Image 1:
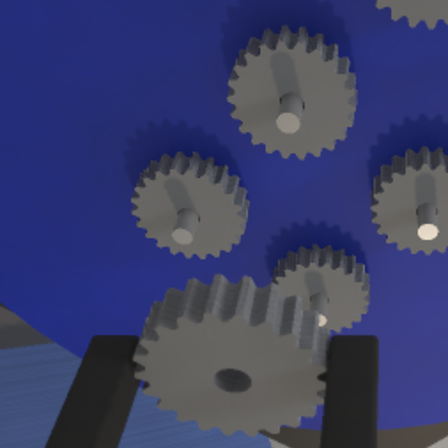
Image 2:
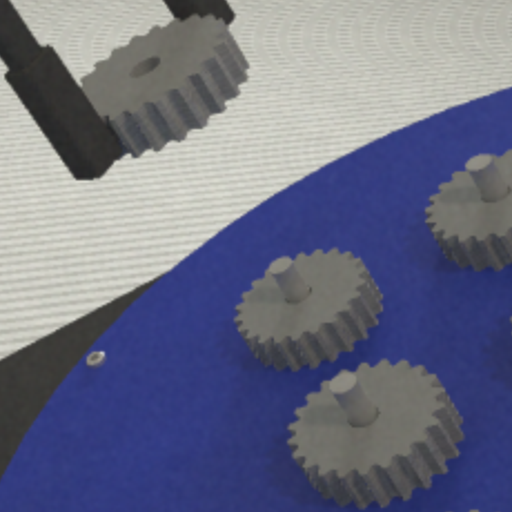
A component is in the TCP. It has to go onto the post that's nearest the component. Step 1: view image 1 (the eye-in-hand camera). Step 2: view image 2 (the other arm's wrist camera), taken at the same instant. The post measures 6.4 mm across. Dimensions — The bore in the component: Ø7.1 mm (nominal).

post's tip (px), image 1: [288, 123]
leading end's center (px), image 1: [240, 342]
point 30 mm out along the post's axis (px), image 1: [275, 186]
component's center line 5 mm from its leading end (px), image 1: [236, 361]
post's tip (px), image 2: [342, 382]
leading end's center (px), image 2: [168, 104]
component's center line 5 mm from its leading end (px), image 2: [156, 85]
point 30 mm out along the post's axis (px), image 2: [279, 282]
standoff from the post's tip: 81 mm
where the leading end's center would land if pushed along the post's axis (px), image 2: [346, 387]
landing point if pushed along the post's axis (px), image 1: [284, 128]

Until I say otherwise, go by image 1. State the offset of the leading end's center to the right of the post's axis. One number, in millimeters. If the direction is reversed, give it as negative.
-1

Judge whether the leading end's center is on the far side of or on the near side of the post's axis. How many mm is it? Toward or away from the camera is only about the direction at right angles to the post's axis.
far side, 2 mm

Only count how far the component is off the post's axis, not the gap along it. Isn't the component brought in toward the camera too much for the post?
No
